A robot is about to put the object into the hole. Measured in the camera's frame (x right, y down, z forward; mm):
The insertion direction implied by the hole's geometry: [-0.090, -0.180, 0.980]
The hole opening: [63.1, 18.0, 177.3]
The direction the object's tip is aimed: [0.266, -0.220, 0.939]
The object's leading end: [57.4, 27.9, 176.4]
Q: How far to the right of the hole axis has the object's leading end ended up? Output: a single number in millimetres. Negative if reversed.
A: -6

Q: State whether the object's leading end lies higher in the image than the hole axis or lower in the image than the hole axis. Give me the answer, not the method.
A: Lower

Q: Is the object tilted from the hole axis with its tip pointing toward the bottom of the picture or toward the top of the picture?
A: Up

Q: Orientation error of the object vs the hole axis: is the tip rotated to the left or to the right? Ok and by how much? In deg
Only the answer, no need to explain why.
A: Right, 21 degrees
